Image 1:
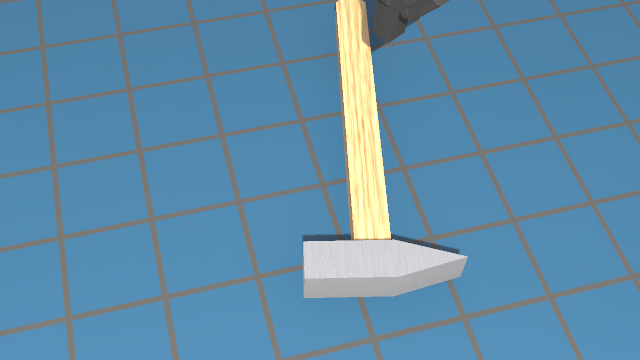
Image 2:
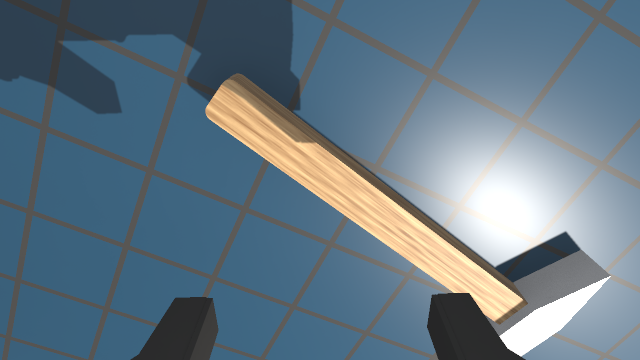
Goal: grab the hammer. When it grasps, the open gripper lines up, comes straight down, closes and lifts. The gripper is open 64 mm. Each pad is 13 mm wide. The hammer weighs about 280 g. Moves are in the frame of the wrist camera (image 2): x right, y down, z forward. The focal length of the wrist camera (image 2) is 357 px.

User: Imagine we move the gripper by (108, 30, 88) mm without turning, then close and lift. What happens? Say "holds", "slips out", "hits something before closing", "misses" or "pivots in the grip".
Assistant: holds
